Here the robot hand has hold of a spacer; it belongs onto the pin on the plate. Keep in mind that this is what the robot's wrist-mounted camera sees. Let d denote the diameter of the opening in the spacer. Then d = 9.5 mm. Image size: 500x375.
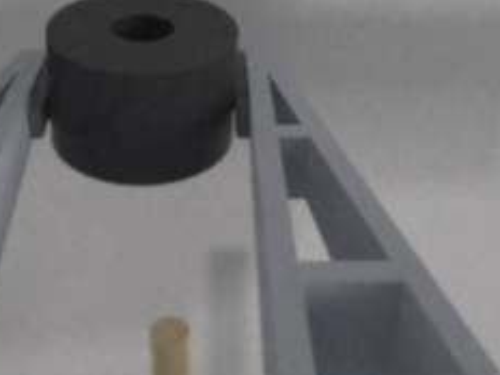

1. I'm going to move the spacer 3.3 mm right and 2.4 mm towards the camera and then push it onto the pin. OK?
Not yet. Tilt the spacer's tail end 2° left, pivoting on its leading end. Then make that move, and push it straight on.
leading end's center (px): (142, 134)
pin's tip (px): (169, 331)
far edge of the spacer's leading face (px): (141, 89)
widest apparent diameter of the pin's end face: 40 px
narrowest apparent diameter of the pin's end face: 30 px
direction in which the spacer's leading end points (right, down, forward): [-0.04, 0.88, 0.47]
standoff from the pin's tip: 40.0 mm
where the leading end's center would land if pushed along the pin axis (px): (150, 322)
